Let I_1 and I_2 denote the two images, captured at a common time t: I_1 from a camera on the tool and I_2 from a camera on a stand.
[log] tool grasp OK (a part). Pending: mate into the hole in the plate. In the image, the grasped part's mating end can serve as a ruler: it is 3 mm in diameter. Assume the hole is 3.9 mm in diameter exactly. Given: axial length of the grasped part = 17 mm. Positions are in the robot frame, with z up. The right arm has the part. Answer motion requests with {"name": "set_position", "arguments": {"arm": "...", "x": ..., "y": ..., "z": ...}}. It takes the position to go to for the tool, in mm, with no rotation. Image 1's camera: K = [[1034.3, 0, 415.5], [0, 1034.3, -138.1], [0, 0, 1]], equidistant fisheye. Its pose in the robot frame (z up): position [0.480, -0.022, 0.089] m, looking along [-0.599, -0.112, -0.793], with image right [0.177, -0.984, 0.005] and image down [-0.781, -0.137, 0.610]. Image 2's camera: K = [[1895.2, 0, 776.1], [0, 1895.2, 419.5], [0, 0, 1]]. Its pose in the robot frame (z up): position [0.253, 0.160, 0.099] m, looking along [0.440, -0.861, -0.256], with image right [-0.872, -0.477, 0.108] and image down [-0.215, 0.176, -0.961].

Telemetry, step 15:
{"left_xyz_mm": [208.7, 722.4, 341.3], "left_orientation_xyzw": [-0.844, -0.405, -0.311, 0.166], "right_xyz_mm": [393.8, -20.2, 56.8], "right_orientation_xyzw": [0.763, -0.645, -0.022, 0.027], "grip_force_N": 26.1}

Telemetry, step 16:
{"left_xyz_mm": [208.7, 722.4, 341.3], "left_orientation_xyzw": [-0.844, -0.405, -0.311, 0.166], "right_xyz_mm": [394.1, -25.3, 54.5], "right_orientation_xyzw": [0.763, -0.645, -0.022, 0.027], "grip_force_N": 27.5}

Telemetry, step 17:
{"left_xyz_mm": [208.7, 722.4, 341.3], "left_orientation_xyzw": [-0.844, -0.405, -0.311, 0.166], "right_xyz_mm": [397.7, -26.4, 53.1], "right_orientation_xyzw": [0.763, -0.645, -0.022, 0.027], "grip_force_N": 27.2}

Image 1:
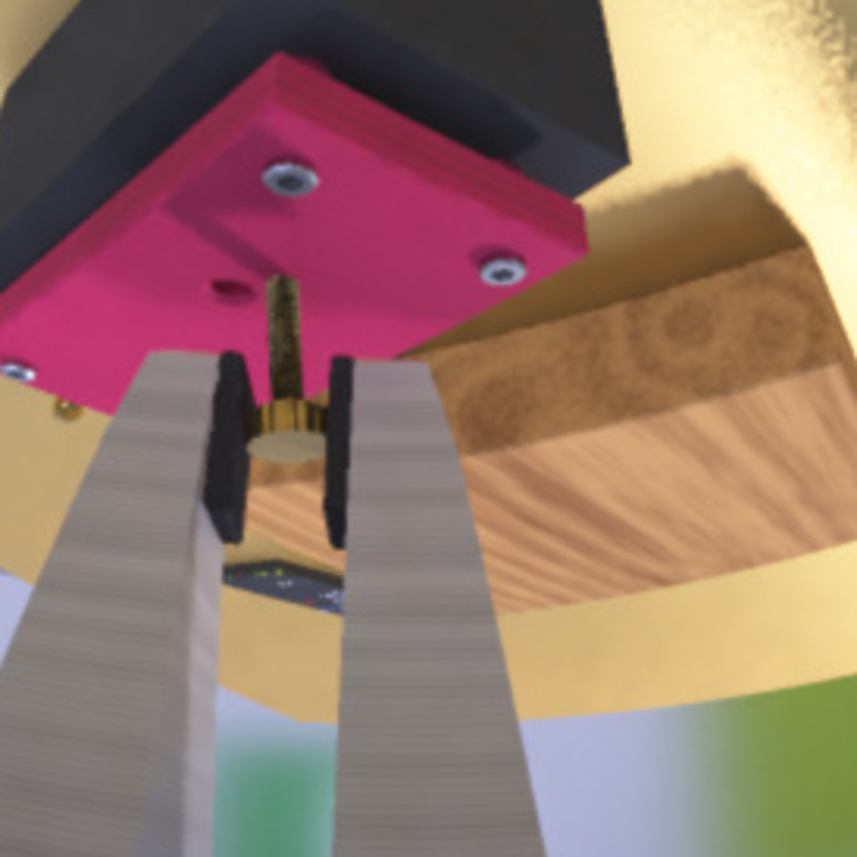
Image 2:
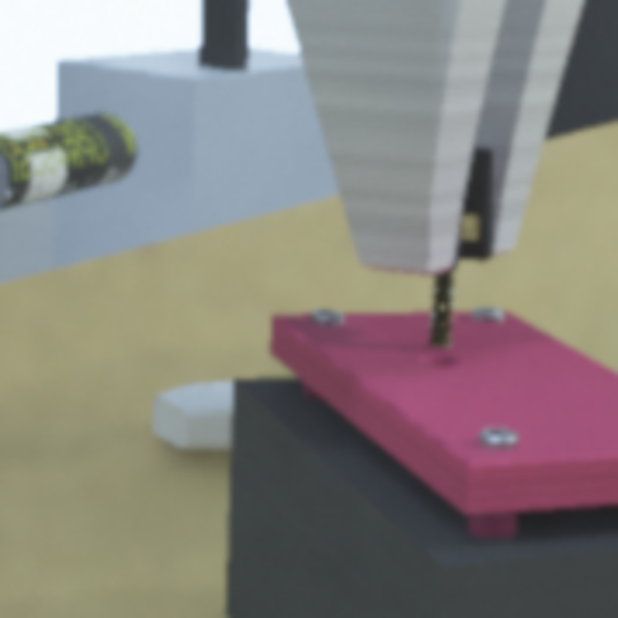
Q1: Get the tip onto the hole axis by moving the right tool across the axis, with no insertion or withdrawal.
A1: {"name": "set_position", "arguments": {"arm": "right", "x": 393.9, "y": -21.8, "z": 53.1}}

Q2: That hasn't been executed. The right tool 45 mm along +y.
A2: {"name": "set_position", "arguments": {"arm": "right", "x": 397.7, "y": 18.6, "z": 53.1}}

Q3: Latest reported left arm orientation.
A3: [-0.844, -0.405, -0.311, 0.166]
